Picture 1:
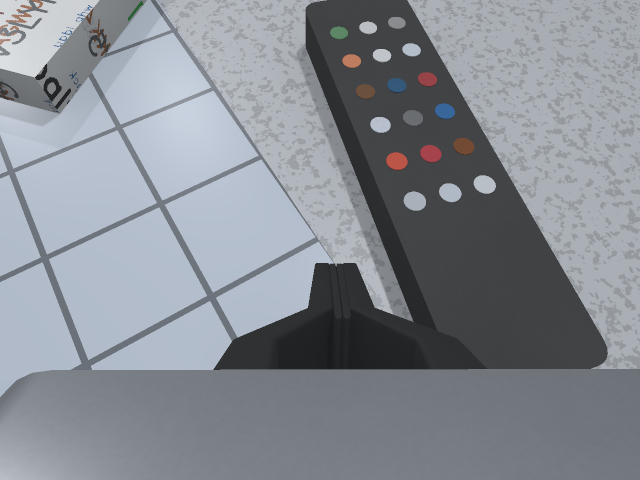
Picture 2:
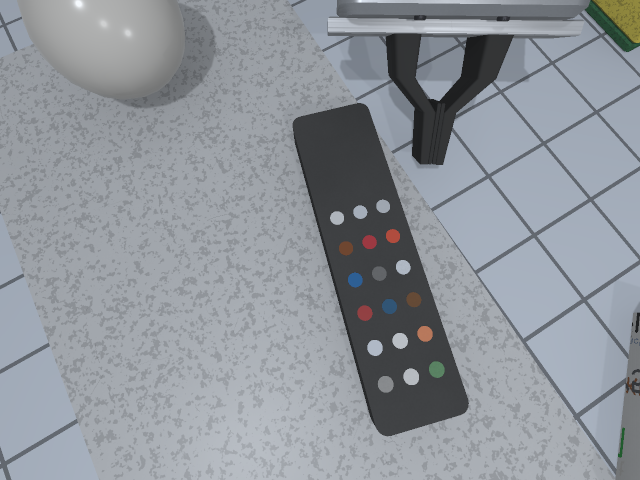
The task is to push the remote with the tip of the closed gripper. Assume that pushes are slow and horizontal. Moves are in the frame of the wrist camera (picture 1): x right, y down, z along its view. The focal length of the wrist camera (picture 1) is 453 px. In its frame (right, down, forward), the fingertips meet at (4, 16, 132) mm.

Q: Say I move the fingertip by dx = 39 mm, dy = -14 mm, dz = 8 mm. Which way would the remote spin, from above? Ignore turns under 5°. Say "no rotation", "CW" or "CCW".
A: CCW
